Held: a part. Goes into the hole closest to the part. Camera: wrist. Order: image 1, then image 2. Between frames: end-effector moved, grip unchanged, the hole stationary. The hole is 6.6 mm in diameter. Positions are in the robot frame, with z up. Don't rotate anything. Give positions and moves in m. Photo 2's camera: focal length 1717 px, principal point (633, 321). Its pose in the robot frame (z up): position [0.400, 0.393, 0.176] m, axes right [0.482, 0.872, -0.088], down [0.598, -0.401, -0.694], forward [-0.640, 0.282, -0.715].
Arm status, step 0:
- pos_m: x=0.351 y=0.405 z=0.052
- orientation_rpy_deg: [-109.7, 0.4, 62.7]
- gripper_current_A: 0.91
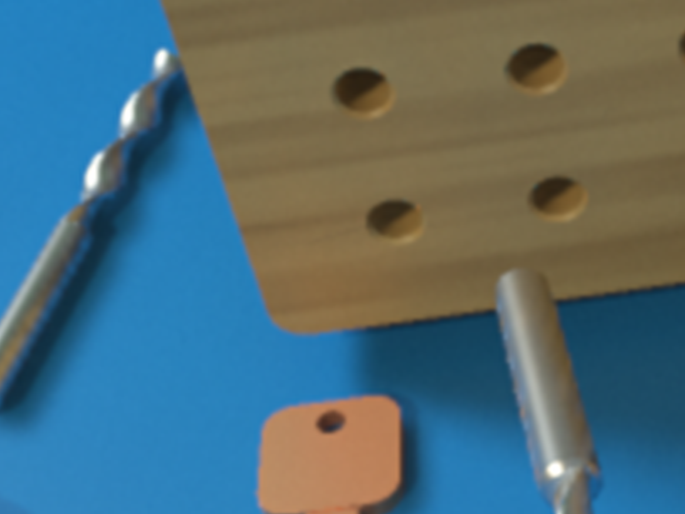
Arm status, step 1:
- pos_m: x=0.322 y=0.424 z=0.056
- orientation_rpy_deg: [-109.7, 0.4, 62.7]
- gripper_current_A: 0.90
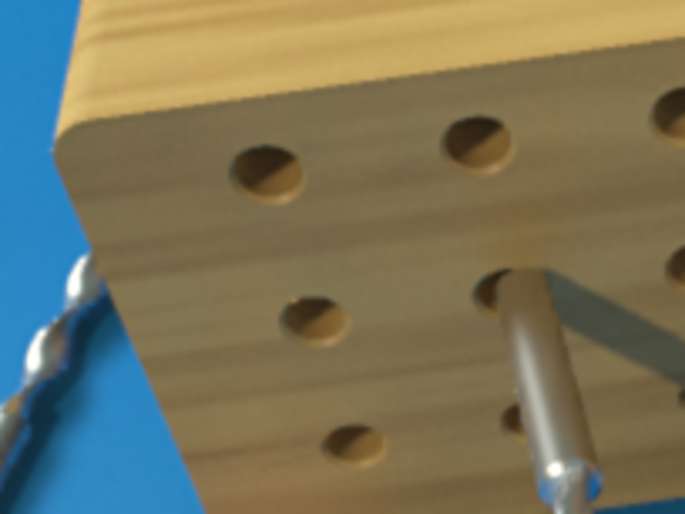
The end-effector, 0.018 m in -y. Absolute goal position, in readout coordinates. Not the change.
x=0.322 y=0.406 z=0.056
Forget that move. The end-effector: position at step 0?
x=0.351 y=0.405 z=0.052
